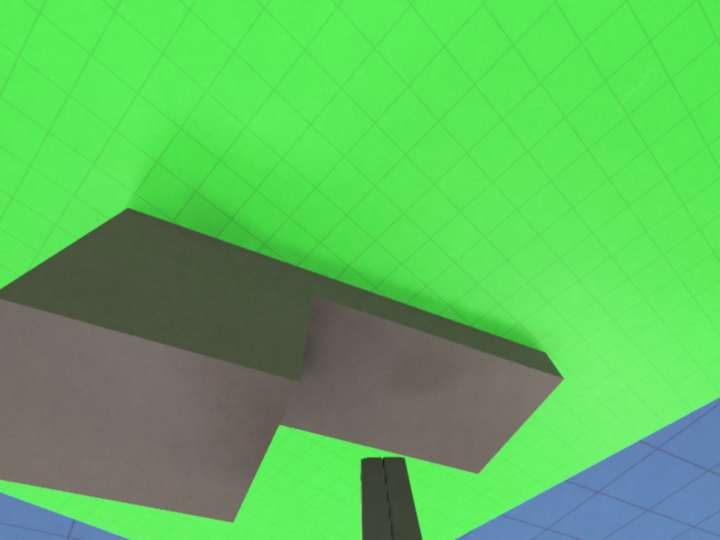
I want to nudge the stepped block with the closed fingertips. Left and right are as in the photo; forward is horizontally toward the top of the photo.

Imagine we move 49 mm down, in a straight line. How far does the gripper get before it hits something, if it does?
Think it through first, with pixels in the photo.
Path of the gripper's tip: [382, 465] to [371, 356]
Height above the table: 37 mm to -12 mm
After 24 mm, a finger hits the stepped block at [375, 396].
Answer: About 24 mm

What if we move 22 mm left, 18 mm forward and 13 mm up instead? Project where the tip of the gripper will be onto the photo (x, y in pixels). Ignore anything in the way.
[302, 472]
